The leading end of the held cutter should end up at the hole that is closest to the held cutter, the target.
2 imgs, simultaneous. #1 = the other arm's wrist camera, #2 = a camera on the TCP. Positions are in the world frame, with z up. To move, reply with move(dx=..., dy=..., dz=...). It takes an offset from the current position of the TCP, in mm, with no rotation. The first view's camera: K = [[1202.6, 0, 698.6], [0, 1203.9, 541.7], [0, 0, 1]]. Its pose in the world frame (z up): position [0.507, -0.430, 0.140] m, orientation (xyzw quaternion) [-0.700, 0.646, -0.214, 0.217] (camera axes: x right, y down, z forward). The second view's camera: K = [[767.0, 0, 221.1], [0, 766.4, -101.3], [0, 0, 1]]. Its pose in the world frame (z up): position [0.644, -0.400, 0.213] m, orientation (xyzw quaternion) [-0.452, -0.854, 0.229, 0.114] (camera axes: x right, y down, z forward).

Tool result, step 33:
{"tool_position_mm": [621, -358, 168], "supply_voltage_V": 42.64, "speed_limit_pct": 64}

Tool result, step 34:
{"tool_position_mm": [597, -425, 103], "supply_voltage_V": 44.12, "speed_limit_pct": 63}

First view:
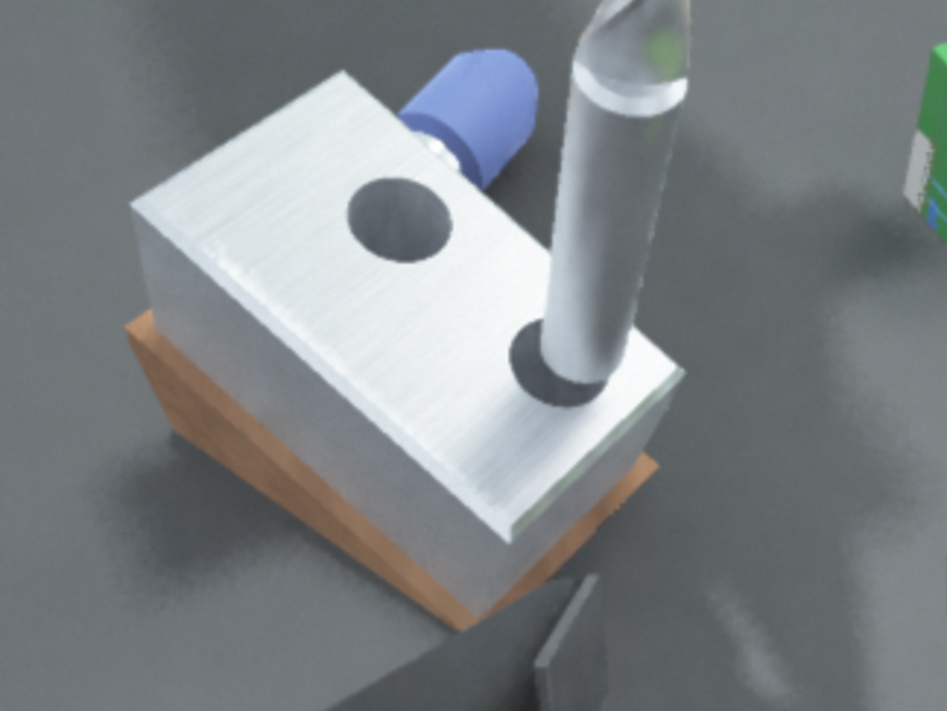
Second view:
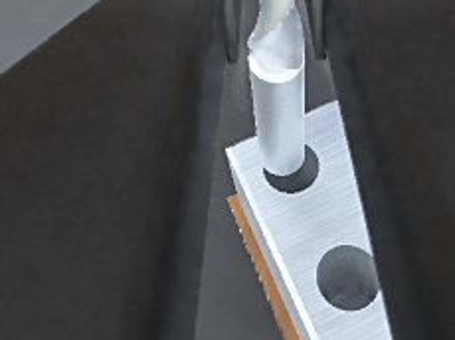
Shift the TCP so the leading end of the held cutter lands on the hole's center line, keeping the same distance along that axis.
move(dx=0, dy=2, dz=1)

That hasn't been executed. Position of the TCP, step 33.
[621, -358, 168]

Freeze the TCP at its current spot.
move(dx=0, dy=0, dz=0)
